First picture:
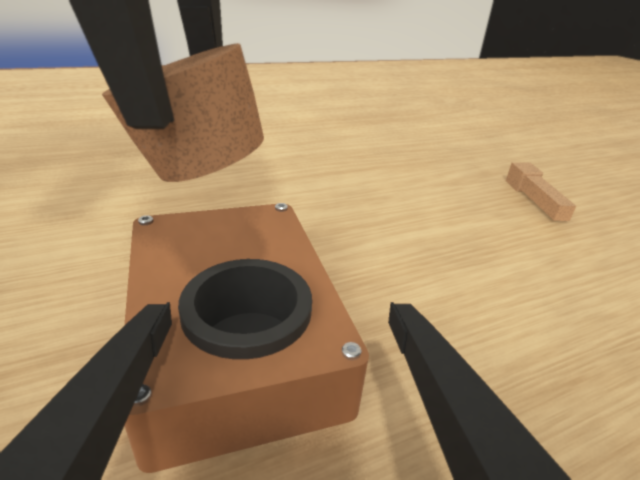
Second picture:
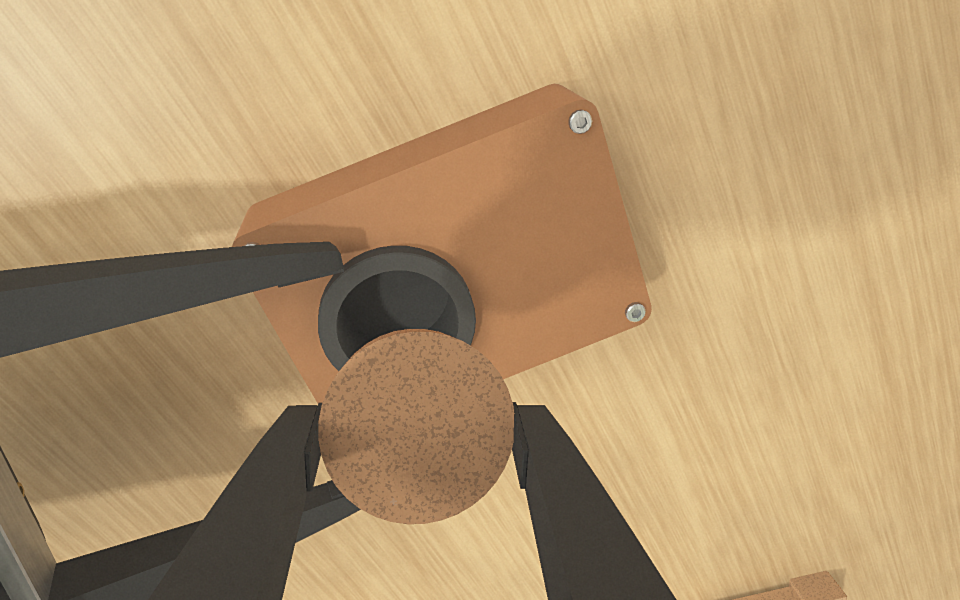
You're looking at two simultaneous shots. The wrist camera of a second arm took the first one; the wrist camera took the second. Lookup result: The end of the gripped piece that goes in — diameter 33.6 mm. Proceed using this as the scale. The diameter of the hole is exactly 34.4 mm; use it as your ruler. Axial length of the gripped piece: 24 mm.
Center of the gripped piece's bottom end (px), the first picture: x=212, y=155
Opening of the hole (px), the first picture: x=246, y=296
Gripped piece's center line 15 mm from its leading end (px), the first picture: x=187, y=101
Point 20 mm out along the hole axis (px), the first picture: x=244, y=247
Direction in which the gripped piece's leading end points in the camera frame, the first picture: [0.28, 0.81, 0.51]
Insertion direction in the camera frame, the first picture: [-0.06, 0.83, 0.55]
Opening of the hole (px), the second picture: x=398, y=326
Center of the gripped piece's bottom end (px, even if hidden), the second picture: x=411, y=399
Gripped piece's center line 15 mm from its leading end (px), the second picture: x=415, y=417
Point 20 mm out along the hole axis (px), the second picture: x=402, y=362
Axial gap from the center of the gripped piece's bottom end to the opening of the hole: 49.9 mm
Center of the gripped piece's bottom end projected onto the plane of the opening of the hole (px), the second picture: x=398, y=300
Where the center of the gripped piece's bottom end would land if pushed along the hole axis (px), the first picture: x=223, y=293

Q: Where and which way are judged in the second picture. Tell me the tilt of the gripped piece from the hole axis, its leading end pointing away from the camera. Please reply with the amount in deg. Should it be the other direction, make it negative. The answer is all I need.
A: 20

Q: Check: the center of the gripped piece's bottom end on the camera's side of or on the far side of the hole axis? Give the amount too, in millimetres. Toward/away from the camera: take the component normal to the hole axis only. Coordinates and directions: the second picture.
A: 8.1 mm to the camera's side

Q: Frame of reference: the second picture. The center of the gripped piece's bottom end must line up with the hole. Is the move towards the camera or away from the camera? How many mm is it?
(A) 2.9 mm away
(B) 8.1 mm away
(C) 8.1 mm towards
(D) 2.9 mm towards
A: B
